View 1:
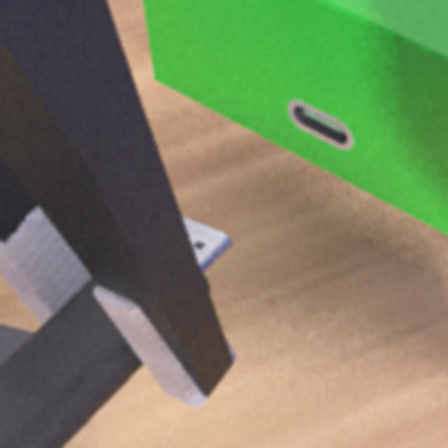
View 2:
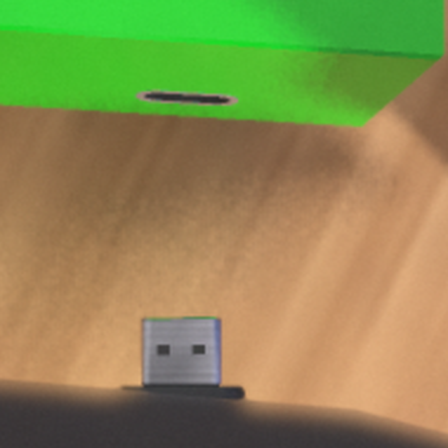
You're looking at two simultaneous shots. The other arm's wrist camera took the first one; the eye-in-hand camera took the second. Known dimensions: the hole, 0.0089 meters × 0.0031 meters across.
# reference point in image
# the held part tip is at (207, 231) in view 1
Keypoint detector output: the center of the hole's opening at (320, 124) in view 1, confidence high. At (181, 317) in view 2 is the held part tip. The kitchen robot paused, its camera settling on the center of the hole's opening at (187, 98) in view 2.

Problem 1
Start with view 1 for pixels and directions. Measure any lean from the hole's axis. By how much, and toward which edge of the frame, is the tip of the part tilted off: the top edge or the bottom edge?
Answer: 3° toward the top edge
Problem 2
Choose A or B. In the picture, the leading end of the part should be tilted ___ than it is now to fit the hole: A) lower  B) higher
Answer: A
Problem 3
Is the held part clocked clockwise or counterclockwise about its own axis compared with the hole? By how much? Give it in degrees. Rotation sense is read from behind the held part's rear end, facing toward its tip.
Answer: 10° counterclockwise
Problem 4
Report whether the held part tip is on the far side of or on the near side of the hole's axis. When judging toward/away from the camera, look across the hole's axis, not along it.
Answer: far side
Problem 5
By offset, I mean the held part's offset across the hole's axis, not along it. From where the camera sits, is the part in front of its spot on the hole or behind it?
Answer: behind
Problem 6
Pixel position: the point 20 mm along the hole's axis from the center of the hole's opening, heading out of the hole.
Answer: (220, 213)
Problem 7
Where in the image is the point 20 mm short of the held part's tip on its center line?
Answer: (98, 339)
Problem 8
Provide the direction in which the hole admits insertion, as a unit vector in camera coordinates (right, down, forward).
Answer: [0.60, -0.62, 0.50]
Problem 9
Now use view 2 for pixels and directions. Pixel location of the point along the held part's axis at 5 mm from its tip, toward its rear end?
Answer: (181, 366)
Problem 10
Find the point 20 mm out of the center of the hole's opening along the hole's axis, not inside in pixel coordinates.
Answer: (183, 292)
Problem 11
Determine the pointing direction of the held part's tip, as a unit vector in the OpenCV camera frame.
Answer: [0.00, -1.00, -0.02]
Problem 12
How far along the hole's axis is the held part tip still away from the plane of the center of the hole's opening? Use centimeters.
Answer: 2.25 cm
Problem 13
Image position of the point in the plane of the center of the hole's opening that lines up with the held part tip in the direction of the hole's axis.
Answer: (185, 100)
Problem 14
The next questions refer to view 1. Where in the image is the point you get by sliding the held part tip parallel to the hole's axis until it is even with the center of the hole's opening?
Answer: (320, 130)
